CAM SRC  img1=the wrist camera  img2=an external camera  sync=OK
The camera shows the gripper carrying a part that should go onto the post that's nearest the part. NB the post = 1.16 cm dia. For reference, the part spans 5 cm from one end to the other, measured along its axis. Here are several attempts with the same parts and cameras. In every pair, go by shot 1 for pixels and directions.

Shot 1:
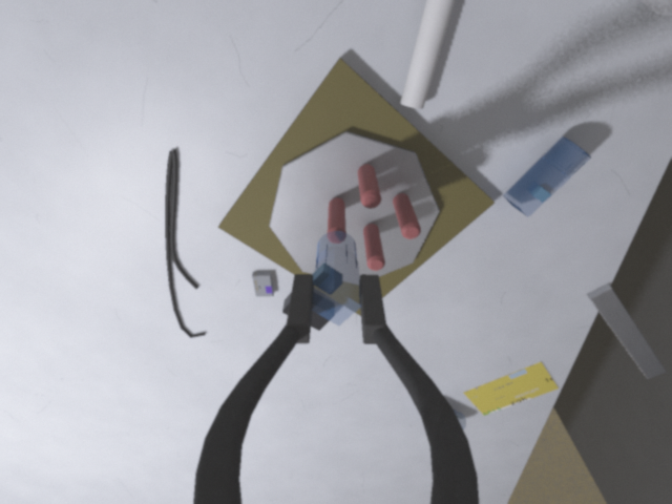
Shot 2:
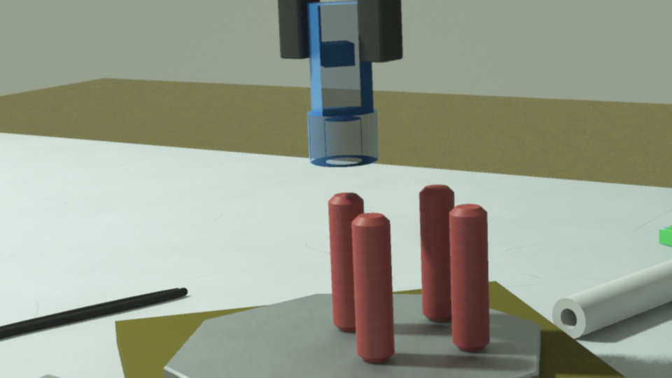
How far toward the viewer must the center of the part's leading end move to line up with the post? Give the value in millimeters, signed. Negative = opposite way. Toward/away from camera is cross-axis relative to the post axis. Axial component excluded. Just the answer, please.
0
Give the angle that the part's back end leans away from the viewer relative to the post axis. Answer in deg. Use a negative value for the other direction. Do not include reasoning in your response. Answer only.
0
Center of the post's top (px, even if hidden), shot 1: [336, 237]
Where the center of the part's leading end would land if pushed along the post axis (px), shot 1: [336, 237]
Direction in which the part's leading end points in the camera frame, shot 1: [0.01, -0.56, 0.83]
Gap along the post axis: 11 mm

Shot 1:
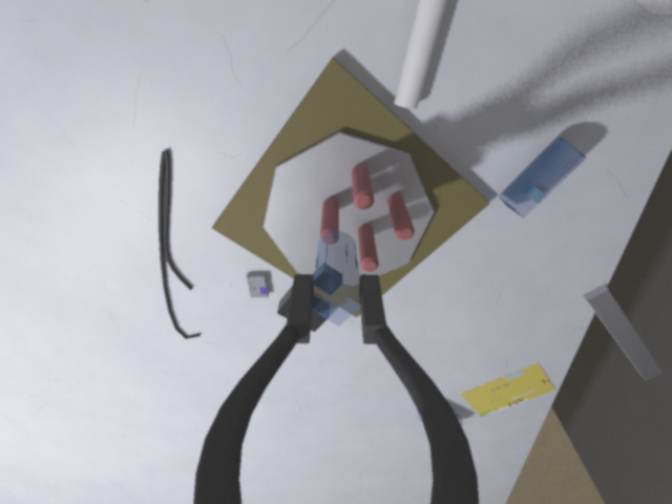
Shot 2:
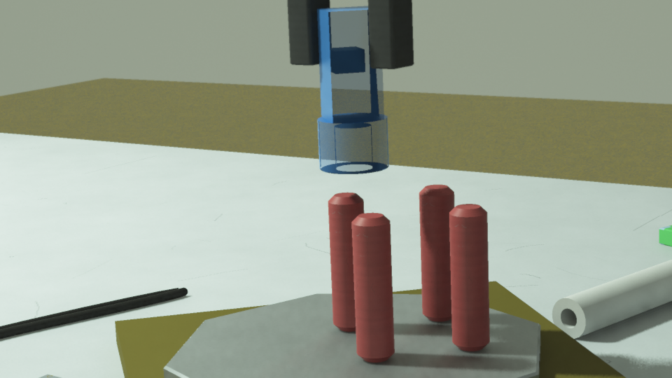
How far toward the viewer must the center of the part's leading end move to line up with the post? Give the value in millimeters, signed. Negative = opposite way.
0
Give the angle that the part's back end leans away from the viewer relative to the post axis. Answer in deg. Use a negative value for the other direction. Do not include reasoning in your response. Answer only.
0
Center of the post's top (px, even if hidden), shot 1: [329, 238]
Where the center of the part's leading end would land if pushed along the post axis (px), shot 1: [336, 238]
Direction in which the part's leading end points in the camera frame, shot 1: [0.01, -0.56, 0.83]
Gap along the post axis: 9 mm

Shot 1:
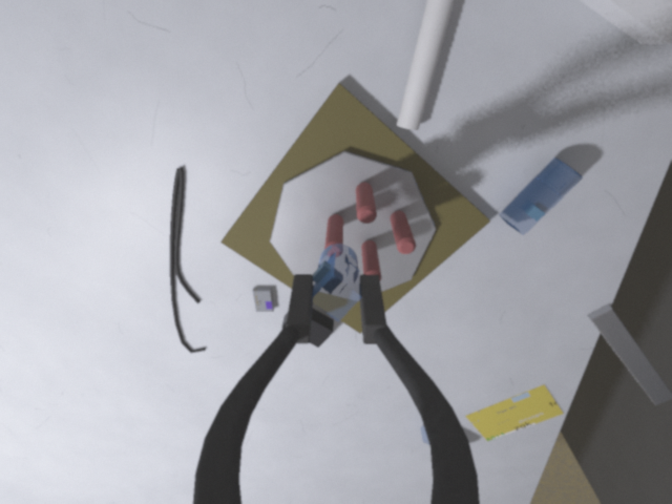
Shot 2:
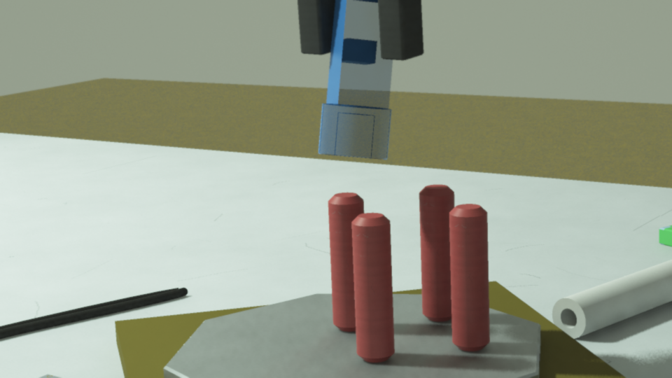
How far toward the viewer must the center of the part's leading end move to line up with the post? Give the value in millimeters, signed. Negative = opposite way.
0
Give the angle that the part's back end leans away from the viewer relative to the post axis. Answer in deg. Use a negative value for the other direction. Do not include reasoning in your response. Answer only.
-12
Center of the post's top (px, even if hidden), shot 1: [333, 251]
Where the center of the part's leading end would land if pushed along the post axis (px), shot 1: [339, 251]
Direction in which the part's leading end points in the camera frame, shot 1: [0.04, -0.31, 0.95]
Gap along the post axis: 13 mm

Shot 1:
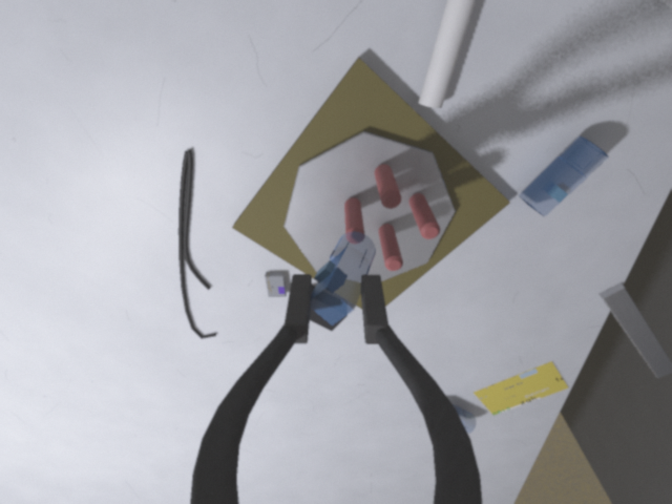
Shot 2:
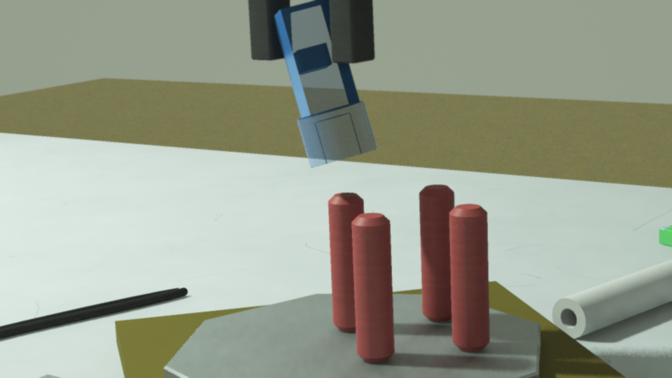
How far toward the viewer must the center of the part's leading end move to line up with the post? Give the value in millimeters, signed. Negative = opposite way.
0
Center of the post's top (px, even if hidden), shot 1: [355, 237]
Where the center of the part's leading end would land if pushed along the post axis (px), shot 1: [355, 237]
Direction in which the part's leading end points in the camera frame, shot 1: [0.29, -0.54, 0.79]
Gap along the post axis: 12 mm

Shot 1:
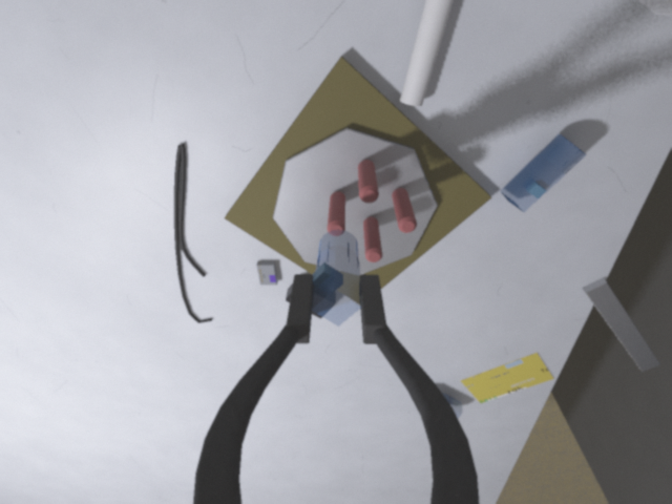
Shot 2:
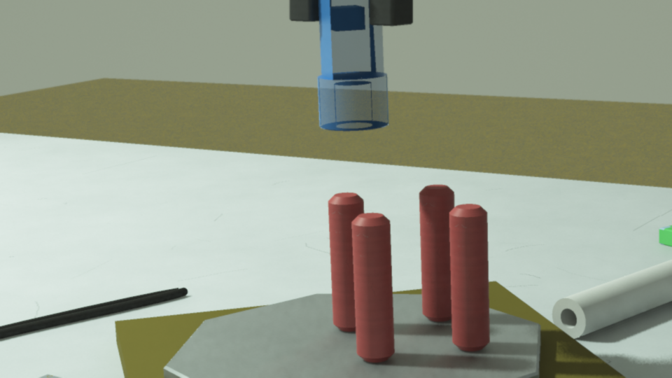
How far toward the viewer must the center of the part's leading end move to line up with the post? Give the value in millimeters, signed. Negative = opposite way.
-3
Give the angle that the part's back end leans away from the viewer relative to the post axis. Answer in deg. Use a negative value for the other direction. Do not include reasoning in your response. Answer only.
0
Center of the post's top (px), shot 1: [336, 230]
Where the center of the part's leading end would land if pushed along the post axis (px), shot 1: [339, 225]
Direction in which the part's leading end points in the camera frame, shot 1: [0.03, -0.58, 0.81]
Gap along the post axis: 22 mm
